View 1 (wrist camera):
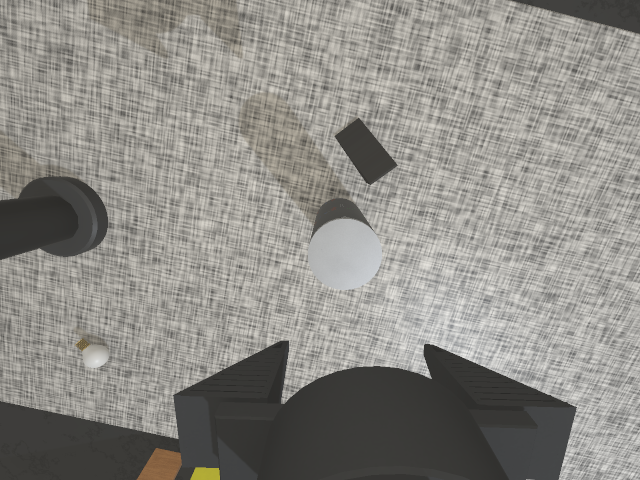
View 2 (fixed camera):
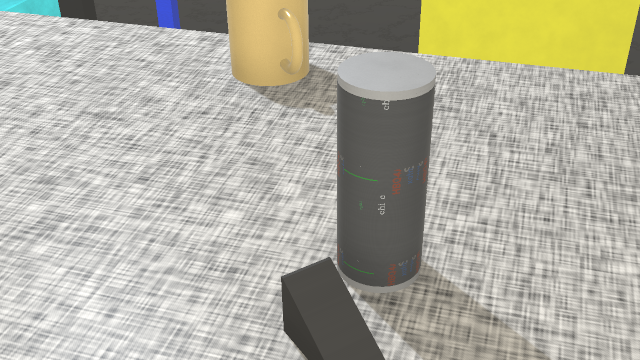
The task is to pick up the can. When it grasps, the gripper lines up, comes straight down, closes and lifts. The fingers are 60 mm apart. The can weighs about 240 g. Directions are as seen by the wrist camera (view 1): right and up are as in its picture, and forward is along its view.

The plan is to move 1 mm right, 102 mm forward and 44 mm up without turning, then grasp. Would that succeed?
Yes.

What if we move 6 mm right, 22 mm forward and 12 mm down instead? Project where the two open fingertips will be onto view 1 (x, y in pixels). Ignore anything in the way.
[305, 354] and [421, 358]

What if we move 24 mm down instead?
[288, 398] and [423, 402]

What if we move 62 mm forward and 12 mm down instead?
[298, 331] and [391, 333]

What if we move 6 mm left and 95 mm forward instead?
[294, 302] and [373, 304]
